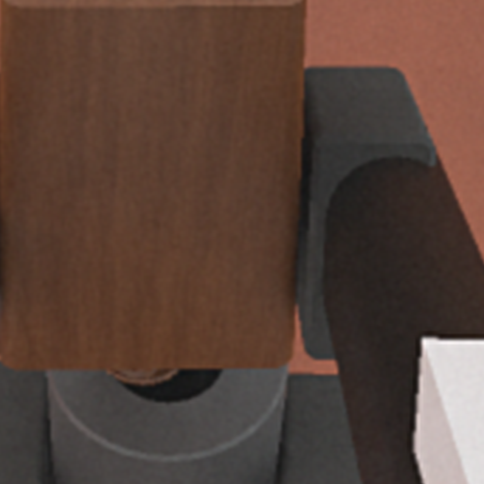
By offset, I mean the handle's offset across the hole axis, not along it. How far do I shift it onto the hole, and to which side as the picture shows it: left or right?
2.4 mm to the right

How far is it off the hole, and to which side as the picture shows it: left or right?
2.4 mm to the left

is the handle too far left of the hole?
yes

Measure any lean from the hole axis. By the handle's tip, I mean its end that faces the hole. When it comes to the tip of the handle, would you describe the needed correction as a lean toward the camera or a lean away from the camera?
Toward
